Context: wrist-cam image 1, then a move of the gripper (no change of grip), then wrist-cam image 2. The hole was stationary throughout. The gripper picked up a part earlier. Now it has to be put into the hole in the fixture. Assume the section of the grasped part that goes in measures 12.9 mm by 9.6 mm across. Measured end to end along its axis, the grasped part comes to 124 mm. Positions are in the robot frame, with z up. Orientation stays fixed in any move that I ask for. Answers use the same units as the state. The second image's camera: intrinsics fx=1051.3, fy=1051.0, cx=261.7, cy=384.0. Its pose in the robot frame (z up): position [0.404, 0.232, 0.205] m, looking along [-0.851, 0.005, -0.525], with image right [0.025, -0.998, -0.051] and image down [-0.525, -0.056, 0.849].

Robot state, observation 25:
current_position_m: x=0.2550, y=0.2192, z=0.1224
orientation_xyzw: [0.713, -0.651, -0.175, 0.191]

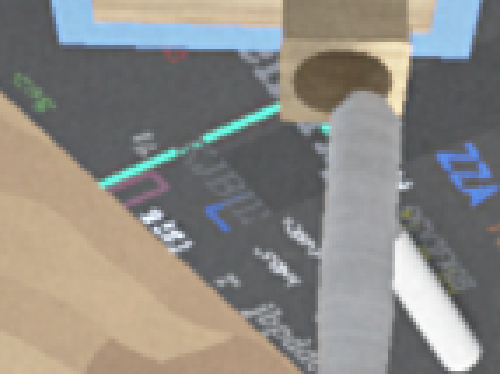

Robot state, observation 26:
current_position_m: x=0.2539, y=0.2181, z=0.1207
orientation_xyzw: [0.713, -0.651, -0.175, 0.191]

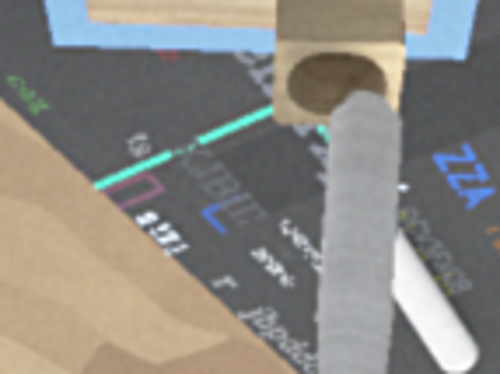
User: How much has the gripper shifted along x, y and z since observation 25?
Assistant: x=-0.0011, y=-0.0011, z=-0.0017

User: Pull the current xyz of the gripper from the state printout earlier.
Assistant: x=0.2539, y=0.2181, z=0.1207
